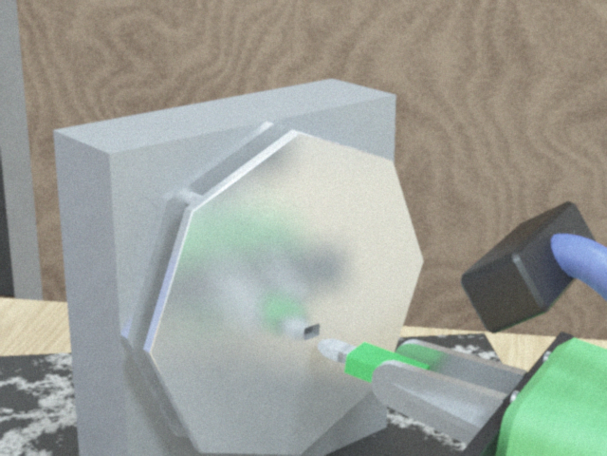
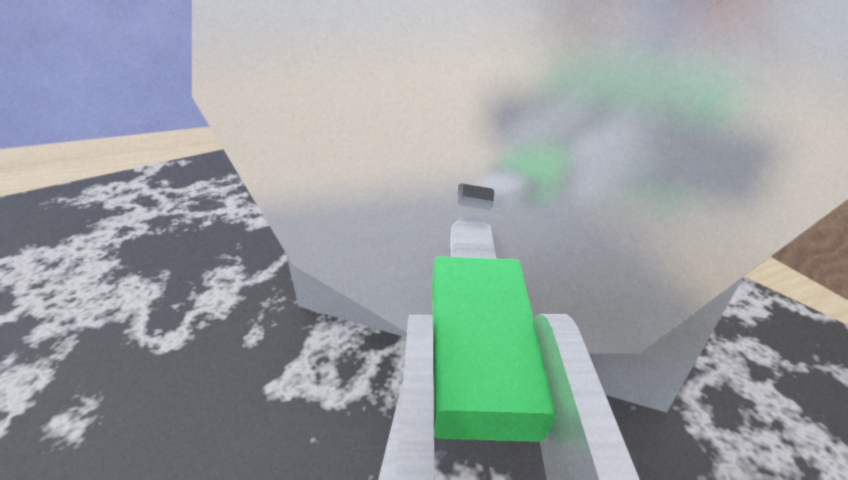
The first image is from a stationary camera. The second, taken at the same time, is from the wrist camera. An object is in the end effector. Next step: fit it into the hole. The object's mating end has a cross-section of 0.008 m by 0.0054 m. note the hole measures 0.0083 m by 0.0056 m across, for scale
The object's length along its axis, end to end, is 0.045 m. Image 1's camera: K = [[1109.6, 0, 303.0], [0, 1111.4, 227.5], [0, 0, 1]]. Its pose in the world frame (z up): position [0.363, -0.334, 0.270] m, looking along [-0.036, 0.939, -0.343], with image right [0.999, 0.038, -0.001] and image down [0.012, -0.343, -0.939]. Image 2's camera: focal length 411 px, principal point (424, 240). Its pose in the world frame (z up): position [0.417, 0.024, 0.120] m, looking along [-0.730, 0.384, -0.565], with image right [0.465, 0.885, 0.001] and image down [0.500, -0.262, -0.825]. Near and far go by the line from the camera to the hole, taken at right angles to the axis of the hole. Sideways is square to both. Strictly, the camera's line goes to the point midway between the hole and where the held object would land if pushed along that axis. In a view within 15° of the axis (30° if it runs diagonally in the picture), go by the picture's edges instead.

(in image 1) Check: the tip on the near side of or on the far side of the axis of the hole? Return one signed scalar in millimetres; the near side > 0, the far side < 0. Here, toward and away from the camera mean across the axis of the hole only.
-2.2

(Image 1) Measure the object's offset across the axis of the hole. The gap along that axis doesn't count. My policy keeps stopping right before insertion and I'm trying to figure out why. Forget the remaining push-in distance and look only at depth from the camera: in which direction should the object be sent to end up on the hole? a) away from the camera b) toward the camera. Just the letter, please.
b

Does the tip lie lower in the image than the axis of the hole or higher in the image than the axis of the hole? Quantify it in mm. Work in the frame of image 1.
Lower, 2.8 mm

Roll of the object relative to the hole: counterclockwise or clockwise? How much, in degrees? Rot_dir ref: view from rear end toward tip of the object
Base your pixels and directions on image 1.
Clockwise, 4 degrees

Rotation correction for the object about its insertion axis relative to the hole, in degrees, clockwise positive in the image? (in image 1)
-4

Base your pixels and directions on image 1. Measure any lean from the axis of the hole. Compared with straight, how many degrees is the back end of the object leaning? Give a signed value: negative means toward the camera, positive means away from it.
+20°

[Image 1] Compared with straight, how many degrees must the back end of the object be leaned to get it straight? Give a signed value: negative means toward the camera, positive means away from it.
-20°

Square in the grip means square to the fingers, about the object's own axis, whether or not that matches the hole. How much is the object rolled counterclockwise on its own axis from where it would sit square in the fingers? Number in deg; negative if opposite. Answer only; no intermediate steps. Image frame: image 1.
-4

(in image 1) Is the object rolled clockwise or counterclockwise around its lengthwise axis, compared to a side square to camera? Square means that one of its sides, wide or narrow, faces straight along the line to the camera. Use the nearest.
Counterclockwise
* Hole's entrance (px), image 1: (312, 331)
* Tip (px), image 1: (320, 344)
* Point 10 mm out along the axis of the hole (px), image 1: (328, 340)
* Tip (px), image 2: (468, 221)
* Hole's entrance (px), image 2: (475, 196)
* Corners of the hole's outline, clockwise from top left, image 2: (458, 182), (495, 188), (492, 211), (457, 204)
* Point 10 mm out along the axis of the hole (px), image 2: (463, 218)
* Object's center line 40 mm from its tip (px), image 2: (489, 394)
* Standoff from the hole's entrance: 5.0 mm
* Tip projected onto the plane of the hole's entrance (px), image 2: (474, 210)
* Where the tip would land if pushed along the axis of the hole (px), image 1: (312, 339)
